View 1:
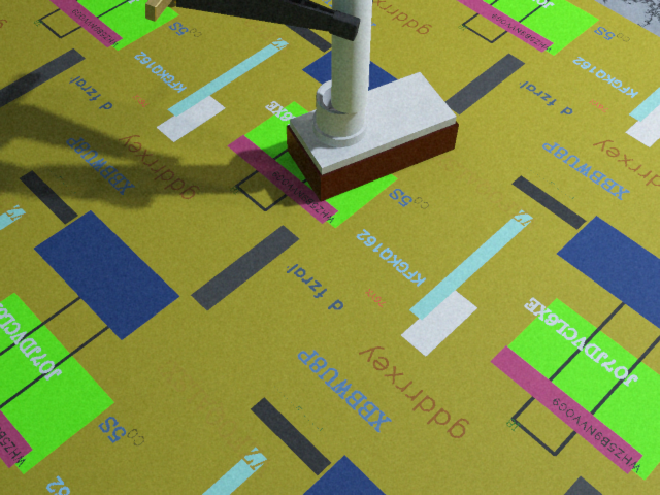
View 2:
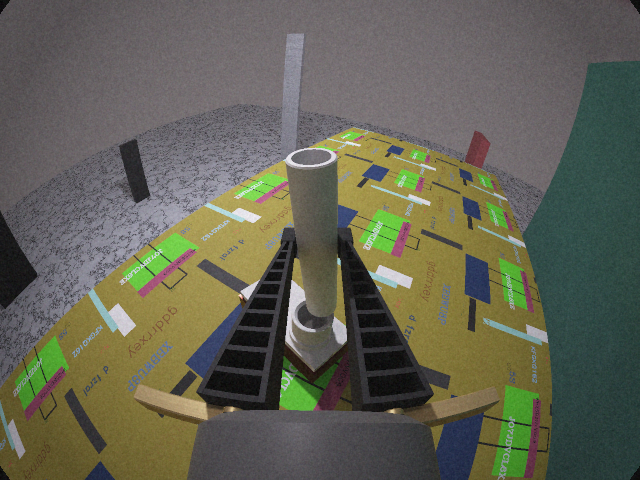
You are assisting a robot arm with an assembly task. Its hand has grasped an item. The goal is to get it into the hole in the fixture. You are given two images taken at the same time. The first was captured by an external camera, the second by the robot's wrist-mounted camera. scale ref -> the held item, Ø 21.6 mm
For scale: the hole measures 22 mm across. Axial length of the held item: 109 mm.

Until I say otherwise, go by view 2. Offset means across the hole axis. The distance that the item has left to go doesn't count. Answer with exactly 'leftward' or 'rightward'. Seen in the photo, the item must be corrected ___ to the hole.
leftward
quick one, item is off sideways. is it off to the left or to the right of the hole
to the right
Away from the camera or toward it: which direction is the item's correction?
Toward the camera.
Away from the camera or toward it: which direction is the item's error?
Away from the camera.
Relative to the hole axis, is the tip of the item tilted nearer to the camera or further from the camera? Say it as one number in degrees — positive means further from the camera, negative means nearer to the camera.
4
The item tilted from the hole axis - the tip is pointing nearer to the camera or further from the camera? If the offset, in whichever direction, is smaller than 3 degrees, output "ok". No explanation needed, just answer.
Further
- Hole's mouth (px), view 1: (340, 95)
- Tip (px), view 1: (349, 102)
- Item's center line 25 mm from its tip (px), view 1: (350, 66)
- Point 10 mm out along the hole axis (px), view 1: (341, 83)
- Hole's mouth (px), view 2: (313, 314)
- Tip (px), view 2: (321, 304)
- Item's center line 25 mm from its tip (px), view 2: (320, 283)
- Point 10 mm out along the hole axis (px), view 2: (314, 306)
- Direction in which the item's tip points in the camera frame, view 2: [0.04, 0.73, 0.68]
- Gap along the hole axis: 2.6 mm
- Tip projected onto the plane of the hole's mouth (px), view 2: (321, 306)
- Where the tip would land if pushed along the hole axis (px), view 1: (349, 105)
